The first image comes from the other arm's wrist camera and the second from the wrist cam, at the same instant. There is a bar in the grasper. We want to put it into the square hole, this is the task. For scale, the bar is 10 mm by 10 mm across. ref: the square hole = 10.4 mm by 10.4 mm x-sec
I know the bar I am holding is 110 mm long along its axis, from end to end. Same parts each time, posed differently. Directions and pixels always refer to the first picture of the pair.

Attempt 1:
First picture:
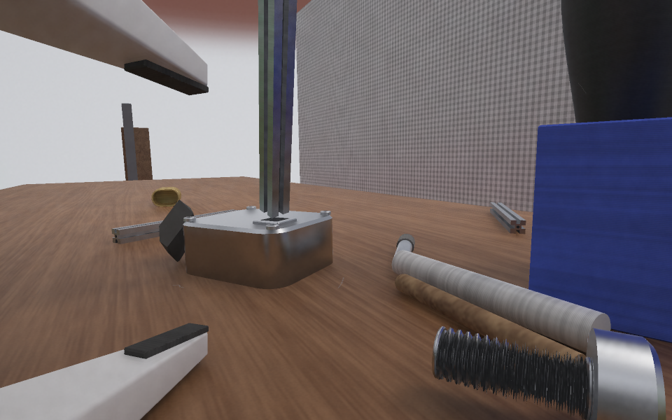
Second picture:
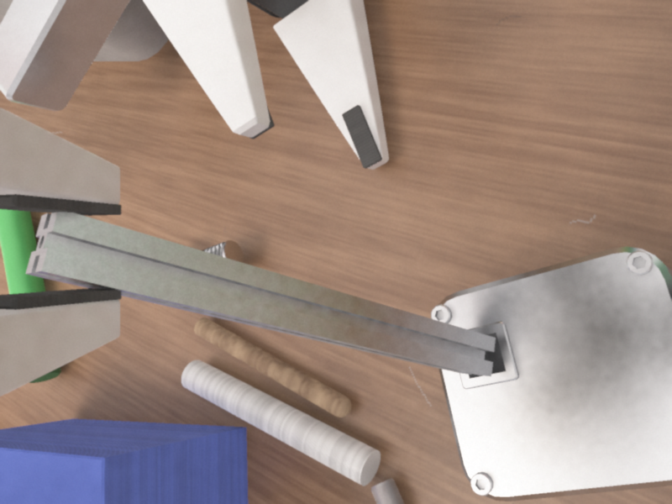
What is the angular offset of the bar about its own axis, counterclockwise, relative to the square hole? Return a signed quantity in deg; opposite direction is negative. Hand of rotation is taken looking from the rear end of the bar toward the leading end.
-16.3
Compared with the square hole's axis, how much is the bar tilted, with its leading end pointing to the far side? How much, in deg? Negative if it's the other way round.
21.8
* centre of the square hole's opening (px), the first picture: [275, 219]
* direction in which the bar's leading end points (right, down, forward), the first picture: [-0.09, 0.87, 0.48]

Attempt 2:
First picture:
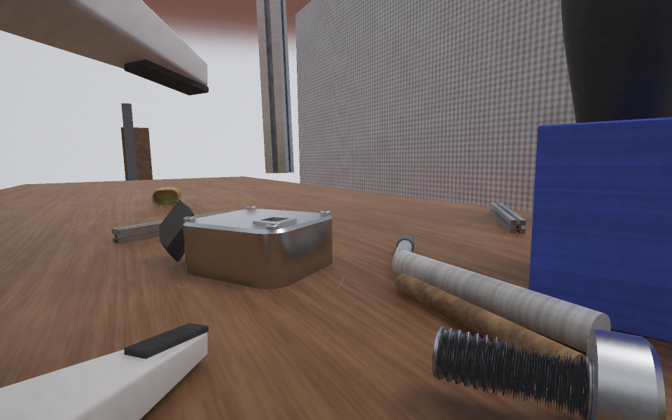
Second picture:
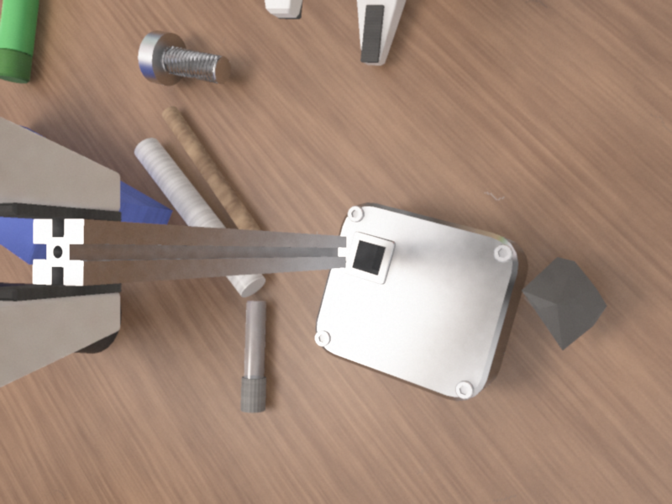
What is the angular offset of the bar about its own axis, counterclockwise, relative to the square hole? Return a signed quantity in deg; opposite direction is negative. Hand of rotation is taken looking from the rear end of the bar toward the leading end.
14.4
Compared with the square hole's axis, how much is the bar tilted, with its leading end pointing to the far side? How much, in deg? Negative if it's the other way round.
-3.1
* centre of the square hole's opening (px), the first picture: [275, 219]
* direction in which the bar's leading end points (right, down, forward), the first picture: [0.04, 1.00, 0.08]

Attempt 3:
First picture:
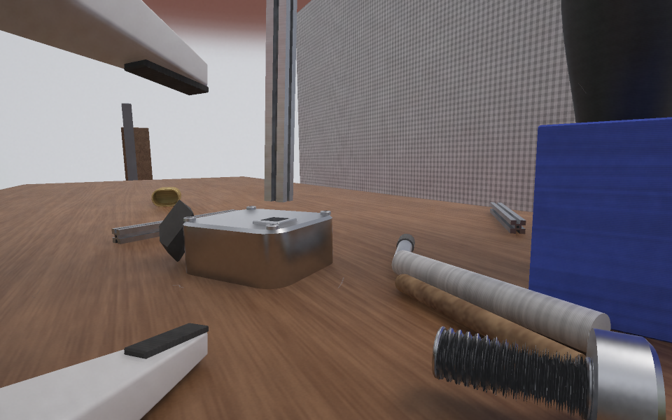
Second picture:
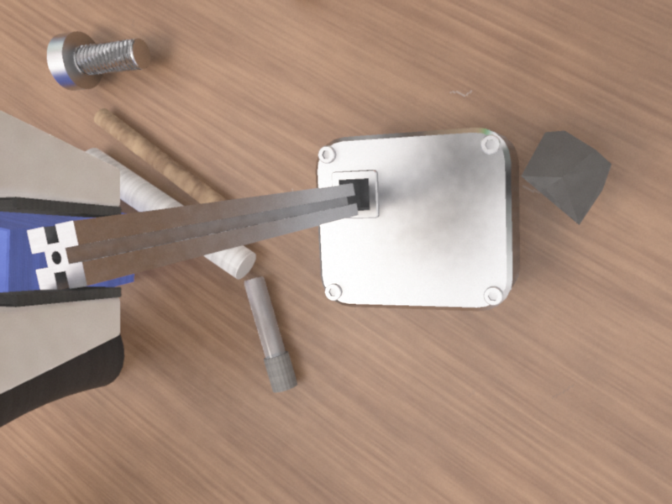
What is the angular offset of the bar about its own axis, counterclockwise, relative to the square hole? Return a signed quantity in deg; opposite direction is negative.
7.9
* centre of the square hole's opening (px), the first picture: [275, 219]
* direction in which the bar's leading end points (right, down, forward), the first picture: [-0.04, 0.99, 0.13]

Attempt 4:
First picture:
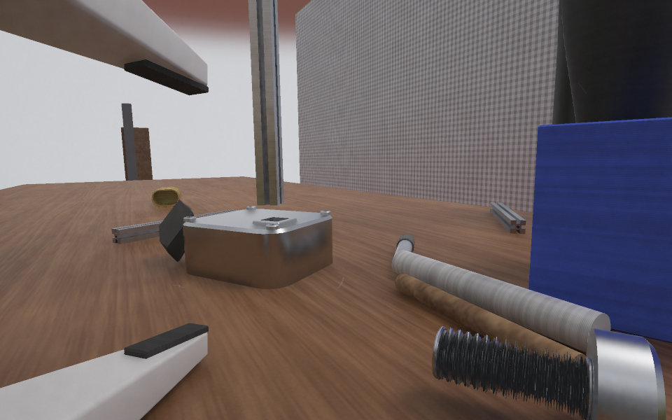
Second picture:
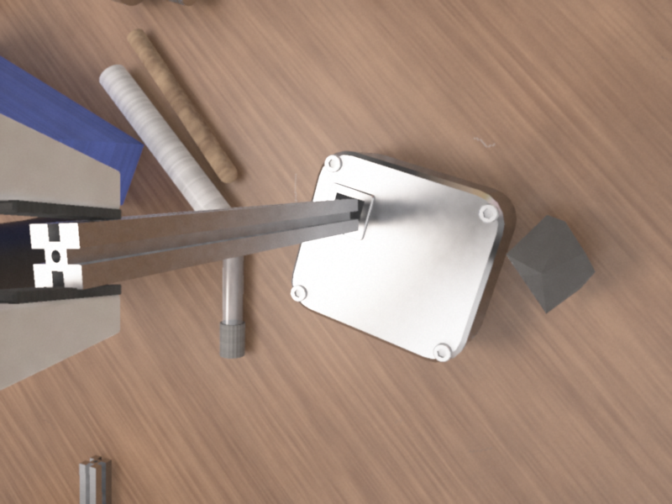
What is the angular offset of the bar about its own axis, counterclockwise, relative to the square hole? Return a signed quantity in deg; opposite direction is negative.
19.2
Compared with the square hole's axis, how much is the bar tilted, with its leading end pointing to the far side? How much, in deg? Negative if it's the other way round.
0.0
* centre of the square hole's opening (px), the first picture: [275, 219]
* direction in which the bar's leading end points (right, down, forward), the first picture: [0.01, 0.99, 0.13]

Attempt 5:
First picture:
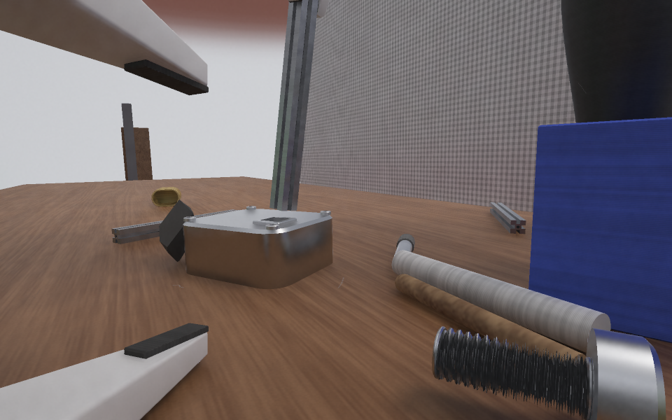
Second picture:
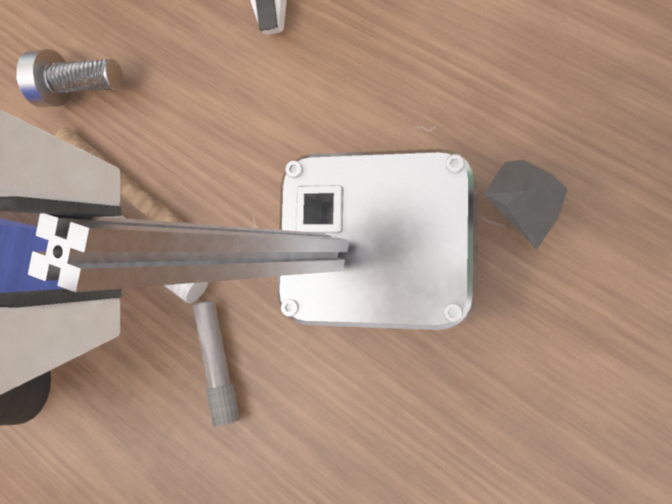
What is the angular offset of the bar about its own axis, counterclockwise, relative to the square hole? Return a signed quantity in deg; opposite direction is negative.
-15.0
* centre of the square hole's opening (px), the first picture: [275, 219]
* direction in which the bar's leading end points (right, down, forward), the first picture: [-0.11, 0.99, 0.12]

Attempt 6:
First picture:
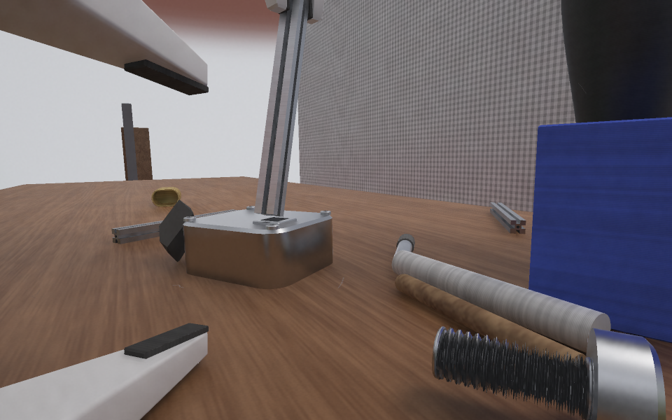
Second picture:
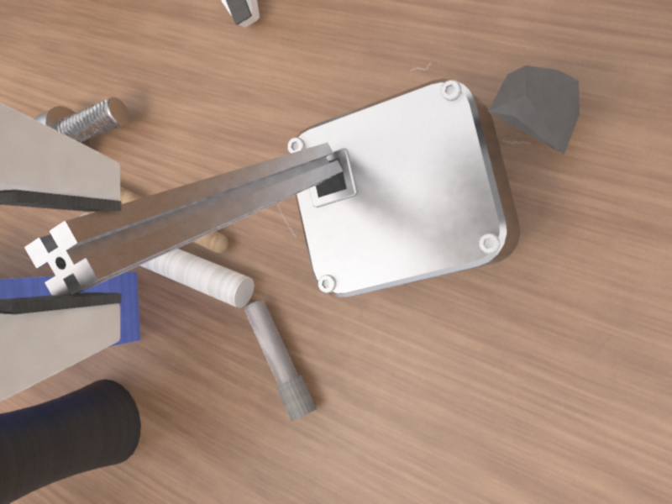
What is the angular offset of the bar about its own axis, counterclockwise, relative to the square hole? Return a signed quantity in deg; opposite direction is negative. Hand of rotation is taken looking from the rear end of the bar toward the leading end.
9.5
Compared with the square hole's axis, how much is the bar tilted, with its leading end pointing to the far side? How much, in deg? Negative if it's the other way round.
-12.2
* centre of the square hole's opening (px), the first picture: [275, 219]
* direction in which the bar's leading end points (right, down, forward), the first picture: [-0.11, 0.99, -0.10]
